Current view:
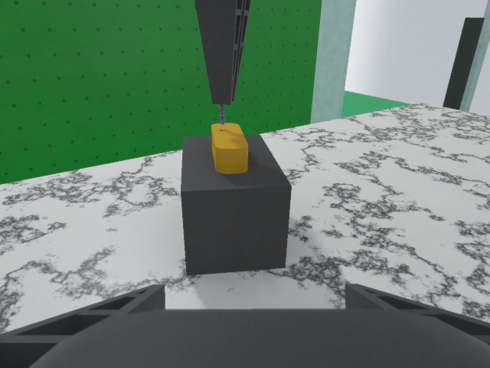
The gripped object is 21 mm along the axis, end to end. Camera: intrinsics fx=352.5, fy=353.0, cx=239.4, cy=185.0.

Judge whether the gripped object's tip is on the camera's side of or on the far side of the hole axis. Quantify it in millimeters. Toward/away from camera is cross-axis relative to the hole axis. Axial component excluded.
Unclear from this view: somewhere between 0 mm and 11 mm to the far side. A closer look or another angle would help.
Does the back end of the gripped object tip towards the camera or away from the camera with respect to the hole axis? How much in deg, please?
Hard to tell from this view: somewhere between 33° towards and 7° away. I'd look again from closer, or from another side.
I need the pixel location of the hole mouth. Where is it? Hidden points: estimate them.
(222, 130)
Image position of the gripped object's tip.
(222, 124)
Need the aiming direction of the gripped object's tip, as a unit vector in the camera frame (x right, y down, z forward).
[0.04, 0.91, 0.42]
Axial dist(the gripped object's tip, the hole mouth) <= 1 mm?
no
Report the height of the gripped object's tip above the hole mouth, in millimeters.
3
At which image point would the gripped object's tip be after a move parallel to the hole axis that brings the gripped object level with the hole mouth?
(222, 128)
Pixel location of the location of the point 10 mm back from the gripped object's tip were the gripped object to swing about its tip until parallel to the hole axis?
(222, 111)
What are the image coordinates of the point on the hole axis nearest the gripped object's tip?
(222, 126)
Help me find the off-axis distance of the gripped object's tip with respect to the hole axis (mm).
4
